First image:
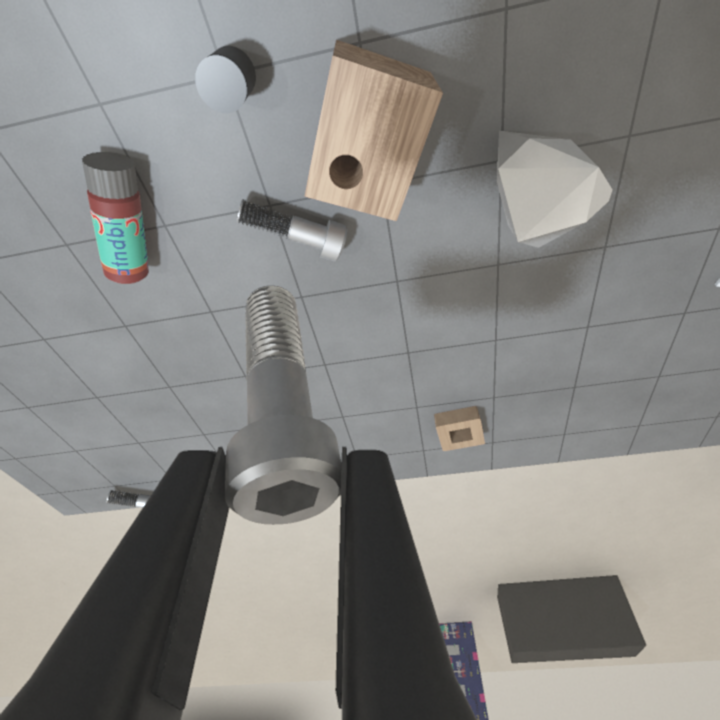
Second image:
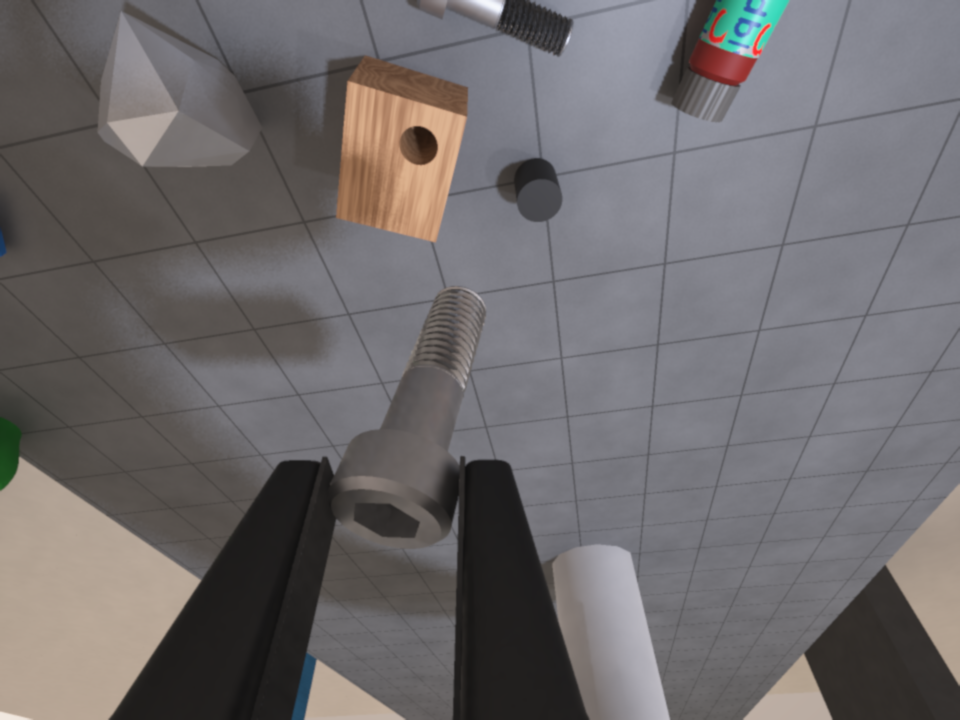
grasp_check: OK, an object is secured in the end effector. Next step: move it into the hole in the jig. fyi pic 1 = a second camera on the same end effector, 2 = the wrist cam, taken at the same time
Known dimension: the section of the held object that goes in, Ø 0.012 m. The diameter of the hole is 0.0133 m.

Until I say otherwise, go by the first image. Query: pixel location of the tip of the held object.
(271, 305)
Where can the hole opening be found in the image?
(346, 172)
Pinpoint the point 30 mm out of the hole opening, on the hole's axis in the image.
(344, 205)
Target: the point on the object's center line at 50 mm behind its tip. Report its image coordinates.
(286, 494)
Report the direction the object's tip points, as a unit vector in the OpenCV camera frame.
[-0.19, -0.68, 0.71]
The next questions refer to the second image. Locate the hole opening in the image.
(418, 146)
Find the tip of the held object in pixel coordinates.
(460, 307)
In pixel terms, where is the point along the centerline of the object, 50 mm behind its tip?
(387, 515)
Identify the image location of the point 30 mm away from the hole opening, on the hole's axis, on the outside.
(410, 183)
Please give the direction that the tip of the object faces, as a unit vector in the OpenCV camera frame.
[0.18, -0.68, 0.71]
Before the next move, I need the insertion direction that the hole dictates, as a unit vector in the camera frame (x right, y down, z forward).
[-0.01, -0.69, 0.72]
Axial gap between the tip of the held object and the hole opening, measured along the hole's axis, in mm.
88.5 mm
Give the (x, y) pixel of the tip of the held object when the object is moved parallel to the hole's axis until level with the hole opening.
(466, 151)
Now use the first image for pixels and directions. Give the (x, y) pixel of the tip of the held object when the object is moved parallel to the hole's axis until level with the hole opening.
(303, 167)
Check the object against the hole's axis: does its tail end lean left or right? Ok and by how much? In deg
Right, 11°
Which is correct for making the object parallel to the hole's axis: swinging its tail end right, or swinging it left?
Left
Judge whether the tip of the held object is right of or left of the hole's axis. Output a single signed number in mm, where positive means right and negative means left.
-16.4
